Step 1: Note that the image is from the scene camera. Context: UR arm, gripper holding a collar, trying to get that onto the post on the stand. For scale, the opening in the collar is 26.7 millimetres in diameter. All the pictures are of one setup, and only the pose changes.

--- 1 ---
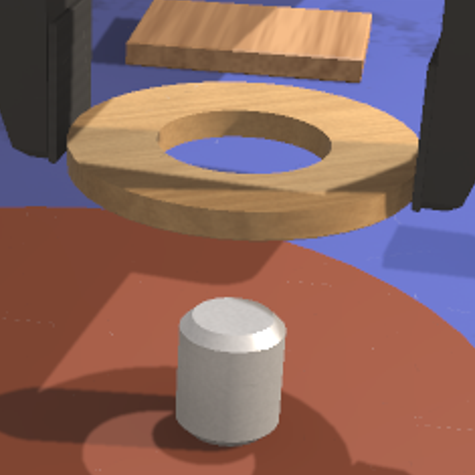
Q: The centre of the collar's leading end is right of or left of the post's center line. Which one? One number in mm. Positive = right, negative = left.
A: 0.0

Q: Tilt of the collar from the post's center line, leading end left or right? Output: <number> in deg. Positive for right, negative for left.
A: 0

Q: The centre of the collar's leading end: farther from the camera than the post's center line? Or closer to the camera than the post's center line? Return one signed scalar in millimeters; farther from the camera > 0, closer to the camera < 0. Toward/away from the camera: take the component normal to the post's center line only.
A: 0.0
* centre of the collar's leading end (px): [242, 168]
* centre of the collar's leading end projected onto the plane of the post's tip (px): [233, 316]
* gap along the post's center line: 25.7 mm

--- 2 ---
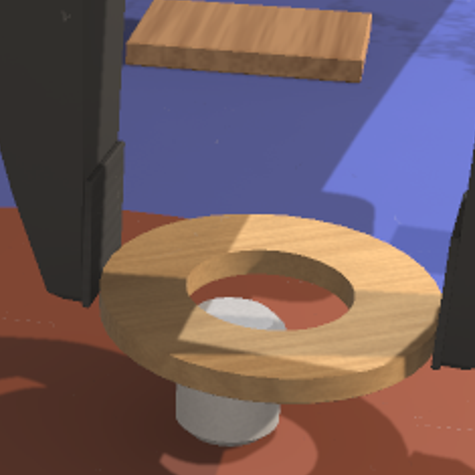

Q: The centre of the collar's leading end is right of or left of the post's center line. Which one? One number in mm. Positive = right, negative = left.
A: 5.5

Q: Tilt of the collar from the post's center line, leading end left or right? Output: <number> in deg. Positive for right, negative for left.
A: -1

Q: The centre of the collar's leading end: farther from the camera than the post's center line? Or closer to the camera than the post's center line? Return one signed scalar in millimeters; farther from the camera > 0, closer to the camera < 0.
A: -1.1
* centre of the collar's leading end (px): [268, 313]
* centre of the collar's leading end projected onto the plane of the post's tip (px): [267, 321]
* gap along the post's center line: 1.5 mm

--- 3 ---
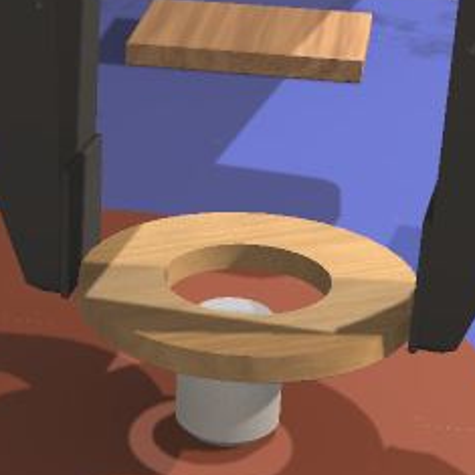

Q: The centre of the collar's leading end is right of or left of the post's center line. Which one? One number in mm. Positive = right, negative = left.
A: 2.0

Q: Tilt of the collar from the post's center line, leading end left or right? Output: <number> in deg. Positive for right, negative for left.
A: 0
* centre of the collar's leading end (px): [246, 303]
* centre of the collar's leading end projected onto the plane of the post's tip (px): [245, 316]
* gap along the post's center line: 2.4 mm

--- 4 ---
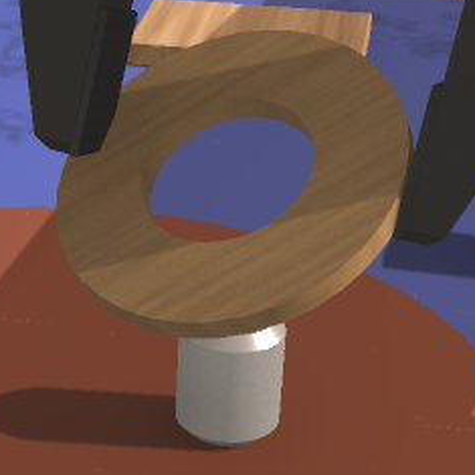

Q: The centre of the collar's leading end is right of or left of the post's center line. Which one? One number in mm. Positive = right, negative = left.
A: -1.0

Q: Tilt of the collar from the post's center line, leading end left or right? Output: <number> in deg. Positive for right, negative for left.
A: 18

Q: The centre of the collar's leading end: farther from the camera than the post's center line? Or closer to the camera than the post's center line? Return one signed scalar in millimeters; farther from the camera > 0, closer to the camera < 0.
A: -7.3
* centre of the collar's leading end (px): [234, 186]
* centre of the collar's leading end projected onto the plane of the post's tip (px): [225, 337]
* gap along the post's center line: 25.6 mm

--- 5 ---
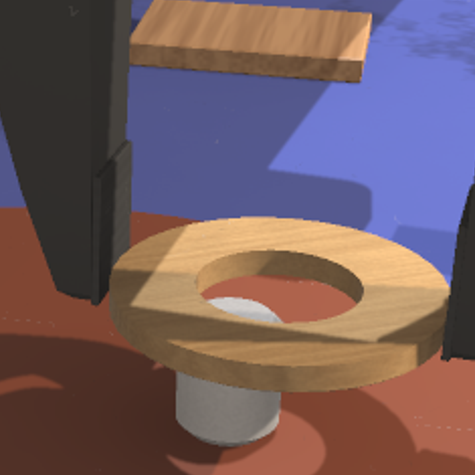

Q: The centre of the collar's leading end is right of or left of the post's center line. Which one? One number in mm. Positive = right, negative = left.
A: 7.0

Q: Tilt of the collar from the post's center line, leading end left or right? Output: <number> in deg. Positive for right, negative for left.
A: 0

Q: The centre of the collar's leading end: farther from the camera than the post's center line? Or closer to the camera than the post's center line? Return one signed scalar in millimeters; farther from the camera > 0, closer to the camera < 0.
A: -0.1
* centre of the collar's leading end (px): [277, 310]
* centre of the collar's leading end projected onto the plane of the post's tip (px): [276, 319]
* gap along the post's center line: 1.6 mm

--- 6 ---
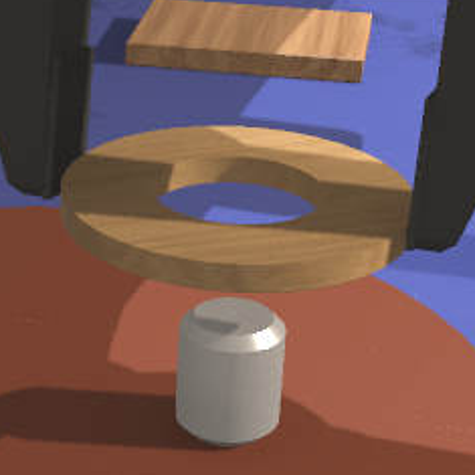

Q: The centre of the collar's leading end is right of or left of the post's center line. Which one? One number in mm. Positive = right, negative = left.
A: -0.6

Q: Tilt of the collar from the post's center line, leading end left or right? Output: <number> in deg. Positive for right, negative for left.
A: 0

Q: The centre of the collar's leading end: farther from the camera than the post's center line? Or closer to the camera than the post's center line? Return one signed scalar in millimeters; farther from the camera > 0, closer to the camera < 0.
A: -3.0
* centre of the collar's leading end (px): [235, 215]
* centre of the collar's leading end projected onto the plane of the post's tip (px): [228, 324]
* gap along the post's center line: 19.0 mm

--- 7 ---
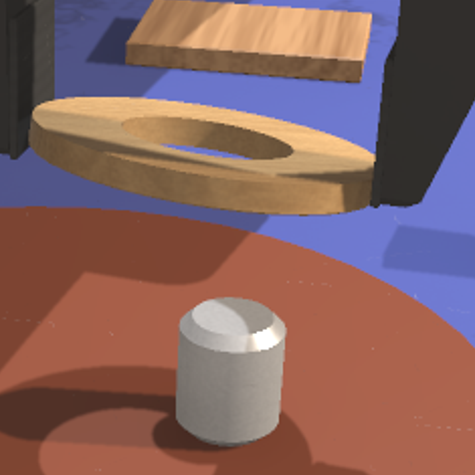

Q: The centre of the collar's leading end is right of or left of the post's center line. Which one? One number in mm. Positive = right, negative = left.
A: -6.1

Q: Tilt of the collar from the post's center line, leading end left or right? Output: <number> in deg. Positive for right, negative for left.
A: -7

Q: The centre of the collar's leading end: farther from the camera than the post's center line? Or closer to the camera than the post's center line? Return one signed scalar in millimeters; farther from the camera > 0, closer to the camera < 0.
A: -0.8
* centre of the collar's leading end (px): [202, 165]
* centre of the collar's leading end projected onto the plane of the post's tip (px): [195, 316]
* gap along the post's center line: 26.1 mm
